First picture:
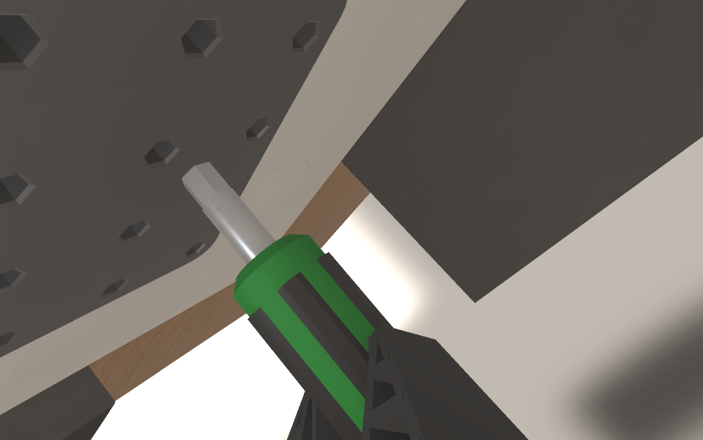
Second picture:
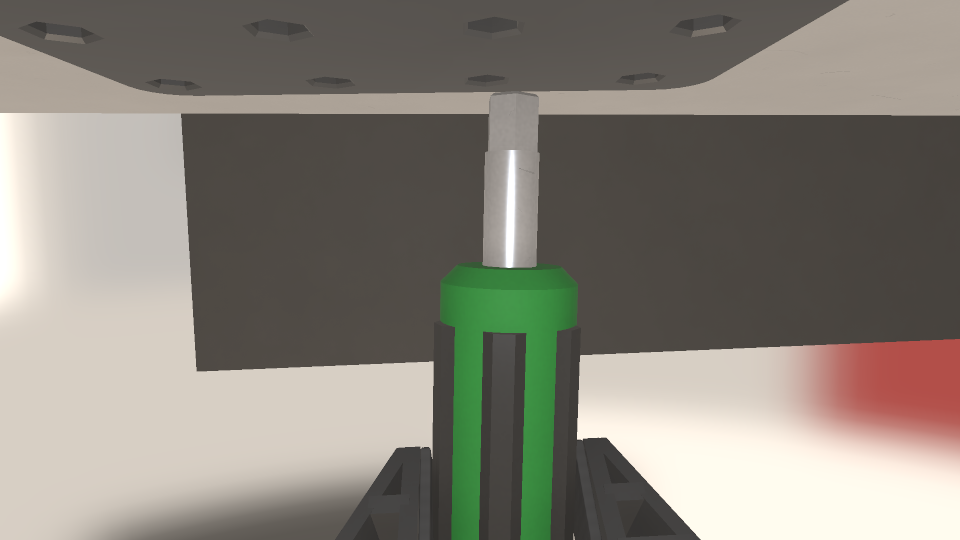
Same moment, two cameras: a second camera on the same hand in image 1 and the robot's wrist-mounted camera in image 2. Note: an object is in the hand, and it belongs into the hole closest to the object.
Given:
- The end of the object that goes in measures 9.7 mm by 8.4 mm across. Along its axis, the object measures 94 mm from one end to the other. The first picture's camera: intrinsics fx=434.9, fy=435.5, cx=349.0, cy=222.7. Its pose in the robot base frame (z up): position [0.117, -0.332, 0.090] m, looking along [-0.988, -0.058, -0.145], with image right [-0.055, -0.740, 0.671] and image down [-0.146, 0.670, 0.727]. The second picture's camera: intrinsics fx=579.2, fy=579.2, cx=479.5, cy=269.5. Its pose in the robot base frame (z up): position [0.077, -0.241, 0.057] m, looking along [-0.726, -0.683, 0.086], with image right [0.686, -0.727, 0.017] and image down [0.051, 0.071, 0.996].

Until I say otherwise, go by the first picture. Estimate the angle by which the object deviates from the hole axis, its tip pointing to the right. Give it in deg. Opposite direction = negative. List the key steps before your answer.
Tip at (195, 172)
50 mm back along its center line: (314, 316)
If it were straight, that would be at (318, 313)
The difference has a component of 4.9 px to the left
At about 4.02 px/mm, that's 4.9 / 4.02 = 1.2 mm
Its rear end leans asin(1.2 / 50) = 1° that way, so its tip points to the right
=> 1
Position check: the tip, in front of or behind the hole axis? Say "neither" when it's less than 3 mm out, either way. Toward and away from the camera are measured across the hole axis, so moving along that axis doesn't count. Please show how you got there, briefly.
The first picture: tip at (195, 172), hole at (162, 153)
The second picture: tip at (513, 96), hole at (493, 28)
Let g be the gap along the axis, d the offset away from the first picture's camera, and s the offset to the right in the first picture
s ≈ 3.5 mm
In the first picture it looks 8.7 mm out along the axis: 0.87 g + 0.5 d - 0.01 s = 8.7
In the second picture it looks 3.4 mm across the axis (right is positive): -0.8 d + 0.6 s = 3.4
Solving: g = 11.0 mm, d = -1.6 mm
=> neither
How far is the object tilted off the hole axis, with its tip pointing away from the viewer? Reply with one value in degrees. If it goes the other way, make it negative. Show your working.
If it were straight, the object would be seen about 64° from end-on
It's seen about 66° from end-on
Its rear end leans 66 - 64 = 2° away from the viewer, so its tip points toward the viewer
=> -2
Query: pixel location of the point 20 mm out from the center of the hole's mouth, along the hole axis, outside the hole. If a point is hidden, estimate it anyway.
(207, 206)
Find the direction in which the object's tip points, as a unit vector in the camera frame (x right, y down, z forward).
[-0.65, -0.75, 0.12]
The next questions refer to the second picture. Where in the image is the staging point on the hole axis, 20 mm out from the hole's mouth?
(494, 146)
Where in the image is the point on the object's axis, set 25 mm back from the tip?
(510, 237)
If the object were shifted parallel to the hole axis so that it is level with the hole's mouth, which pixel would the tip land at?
(512, 31)
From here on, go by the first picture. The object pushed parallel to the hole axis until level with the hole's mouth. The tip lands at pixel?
(170, 143)
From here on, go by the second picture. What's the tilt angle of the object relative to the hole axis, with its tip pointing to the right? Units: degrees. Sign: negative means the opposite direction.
2
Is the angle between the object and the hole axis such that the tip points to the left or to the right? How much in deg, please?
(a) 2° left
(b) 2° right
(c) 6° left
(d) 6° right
b
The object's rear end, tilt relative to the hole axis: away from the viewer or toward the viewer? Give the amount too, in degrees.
0°
